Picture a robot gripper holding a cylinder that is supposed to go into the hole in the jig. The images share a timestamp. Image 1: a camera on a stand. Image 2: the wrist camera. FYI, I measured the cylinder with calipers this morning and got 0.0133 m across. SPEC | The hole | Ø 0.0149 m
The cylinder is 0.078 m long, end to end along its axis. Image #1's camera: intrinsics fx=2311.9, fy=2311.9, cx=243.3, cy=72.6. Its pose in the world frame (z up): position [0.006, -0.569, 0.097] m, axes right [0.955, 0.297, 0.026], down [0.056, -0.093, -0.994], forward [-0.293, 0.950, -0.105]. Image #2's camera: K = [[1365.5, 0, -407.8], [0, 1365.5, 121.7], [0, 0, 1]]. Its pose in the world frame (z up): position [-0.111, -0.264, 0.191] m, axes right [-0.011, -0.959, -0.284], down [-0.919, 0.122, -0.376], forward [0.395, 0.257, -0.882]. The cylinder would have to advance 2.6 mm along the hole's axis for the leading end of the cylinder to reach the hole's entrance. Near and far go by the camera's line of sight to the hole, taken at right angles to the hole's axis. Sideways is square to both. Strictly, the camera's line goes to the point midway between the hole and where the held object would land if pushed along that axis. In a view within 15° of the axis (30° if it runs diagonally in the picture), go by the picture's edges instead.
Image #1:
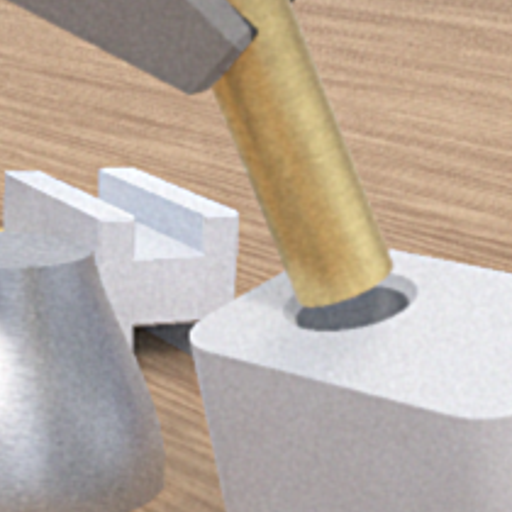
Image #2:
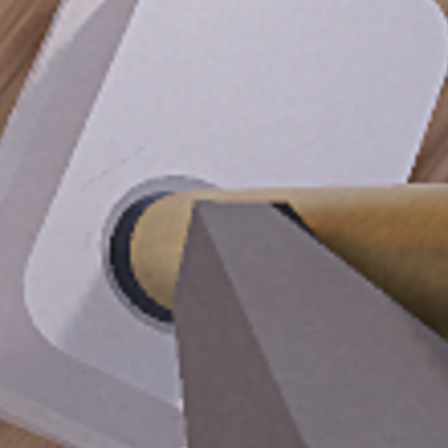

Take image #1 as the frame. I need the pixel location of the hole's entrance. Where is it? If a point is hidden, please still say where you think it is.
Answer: [350, 300]
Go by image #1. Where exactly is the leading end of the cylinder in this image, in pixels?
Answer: [345, 282]
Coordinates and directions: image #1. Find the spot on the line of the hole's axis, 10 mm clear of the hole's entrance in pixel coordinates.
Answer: [337, 229]
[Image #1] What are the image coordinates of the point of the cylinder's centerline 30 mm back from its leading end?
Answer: [260, 69]
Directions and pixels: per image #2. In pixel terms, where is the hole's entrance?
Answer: [183, 255]
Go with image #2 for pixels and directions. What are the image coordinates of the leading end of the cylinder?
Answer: [193, 252]
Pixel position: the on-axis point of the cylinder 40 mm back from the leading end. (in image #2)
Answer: [398, 270]
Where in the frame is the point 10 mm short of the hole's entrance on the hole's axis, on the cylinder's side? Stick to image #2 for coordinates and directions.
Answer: [222, 238]
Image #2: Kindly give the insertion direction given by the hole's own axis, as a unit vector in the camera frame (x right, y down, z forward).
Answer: [0.03, 0.26, 0.96]
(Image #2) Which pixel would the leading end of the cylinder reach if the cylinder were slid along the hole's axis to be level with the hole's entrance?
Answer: [183, 256]
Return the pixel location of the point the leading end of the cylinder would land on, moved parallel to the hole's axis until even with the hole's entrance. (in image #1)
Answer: [349, 301]
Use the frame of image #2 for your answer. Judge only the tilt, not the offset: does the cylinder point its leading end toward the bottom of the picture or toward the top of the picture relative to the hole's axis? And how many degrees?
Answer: up, 10 deg
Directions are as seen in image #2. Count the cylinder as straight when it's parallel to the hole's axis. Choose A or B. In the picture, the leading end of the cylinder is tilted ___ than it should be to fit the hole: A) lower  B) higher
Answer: B
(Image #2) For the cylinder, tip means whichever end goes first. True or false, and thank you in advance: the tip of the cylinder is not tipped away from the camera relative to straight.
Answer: False
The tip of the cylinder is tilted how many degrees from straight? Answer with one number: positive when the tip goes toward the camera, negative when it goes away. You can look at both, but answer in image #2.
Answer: -6°
